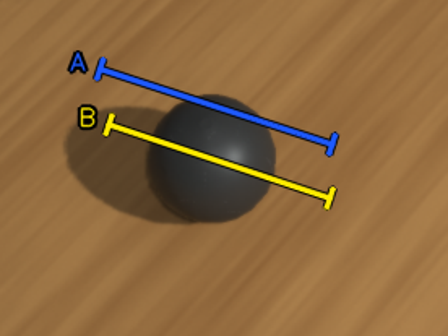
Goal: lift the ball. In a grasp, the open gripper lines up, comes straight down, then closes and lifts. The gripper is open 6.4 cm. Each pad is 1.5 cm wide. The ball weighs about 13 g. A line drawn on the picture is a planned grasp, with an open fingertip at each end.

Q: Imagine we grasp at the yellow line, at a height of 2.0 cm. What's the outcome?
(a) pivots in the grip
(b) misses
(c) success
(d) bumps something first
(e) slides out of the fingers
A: c
